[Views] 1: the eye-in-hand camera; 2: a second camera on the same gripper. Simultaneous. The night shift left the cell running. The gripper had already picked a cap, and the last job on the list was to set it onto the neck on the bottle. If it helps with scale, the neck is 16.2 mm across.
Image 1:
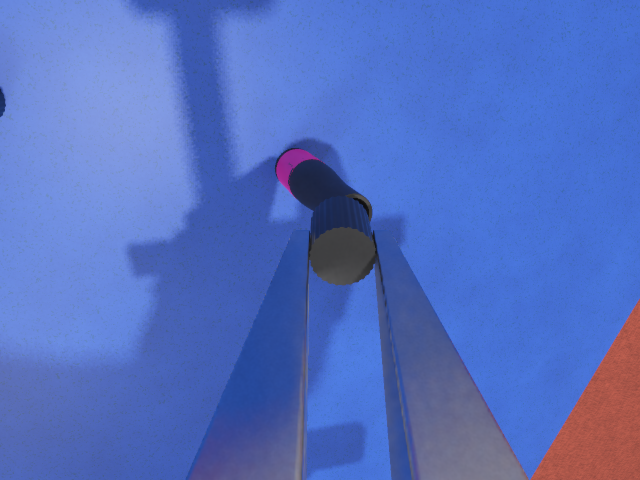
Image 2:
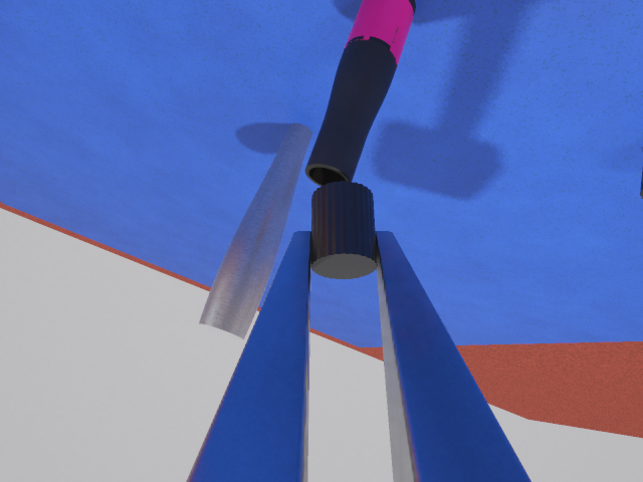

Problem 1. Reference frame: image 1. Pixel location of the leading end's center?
[339, 222]
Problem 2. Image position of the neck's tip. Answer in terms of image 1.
[352, 215]
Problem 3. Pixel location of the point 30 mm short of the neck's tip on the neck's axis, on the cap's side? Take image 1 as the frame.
[388, 244]
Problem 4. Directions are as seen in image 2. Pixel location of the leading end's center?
[342, 197]
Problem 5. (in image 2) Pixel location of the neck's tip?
[327, 178]
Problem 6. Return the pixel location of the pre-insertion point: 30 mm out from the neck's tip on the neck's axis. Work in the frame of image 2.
[298, 258]
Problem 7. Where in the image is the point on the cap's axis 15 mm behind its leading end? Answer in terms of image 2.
[343, 238]
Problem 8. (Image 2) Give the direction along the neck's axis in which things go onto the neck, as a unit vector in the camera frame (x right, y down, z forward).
[0.31, -0.89, 0.34]
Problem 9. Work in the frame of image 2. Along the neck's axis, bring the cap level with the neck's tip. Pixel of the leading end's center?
[347, 183]
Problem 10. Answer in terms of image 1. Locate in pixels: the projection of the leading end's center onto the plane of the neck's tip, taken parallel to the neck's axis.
[334, 218]
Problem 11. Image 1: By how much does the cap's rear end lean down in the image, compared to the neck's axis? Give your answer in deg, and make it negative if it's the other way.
5.3
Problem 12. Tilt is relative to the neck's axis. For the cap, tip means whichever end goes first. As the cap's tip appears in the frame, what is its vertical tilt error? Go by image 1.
Tip tilted up
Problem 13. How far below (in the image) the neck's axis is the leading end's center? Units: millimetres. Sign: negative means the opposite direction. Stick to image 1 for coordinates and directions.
0.2
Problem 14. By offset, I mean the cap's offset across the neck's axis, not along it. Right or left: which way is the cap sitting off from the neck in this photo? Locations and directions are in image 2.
right
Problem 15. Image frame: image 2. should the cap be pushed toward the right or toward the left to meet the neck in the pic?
toward the left
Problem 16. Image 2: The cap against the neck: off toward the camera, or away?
toward the camera
